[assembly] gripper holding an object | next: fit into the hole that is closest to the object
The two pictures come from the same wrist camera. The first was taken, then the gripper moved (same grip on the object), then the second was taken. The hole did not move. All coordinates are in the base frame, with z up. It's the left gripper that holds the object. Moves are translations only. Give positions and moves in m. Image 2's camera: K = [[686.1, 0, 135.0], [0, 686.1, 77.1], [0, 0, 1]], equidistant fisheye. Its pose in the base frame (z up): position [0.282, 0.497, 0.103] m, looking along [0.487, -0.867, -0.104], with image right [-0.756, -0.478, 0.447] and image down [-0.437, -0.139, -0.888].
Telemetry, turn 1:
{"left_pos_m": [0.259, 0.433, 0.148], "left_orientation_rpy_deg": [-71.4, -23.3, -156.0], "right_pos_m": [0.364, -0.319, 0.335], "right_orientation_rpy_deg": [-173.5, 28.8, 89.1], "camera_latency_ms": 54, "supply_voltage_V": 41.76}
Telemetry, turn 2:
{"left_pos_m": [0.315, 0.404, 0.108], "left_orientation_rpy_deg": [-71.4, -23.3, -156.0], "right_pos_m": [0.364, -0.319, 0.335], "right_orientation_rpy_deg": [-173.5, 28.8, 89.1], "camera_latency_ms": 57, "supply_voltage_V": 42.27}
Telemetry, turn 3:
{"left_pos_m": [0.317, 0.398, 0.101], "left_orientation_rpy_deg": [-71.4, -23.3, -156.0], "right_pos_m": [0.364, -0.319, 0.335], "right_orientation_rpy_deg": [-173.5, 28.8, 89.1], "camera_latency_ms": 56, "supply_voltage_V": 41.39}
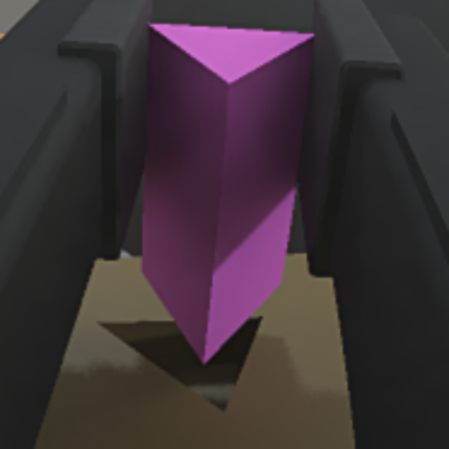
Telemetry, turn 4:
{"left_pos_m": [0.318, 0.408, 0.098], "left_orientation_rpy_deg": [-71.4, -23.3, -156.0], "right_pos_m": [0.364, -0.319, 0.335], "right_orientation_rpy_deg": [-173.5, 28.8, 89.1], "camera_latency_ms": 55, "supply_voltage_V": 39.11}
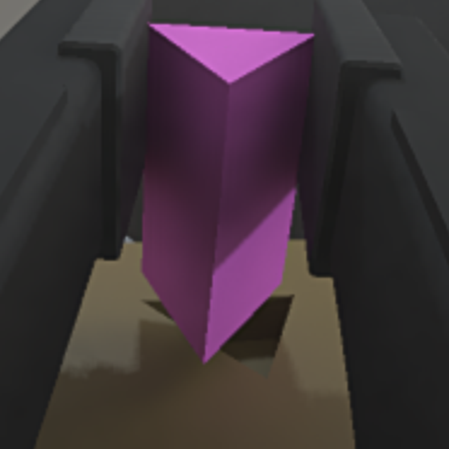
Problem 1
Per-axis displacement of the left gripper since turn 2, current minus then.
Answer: [0.003, 0.004, -0.010]
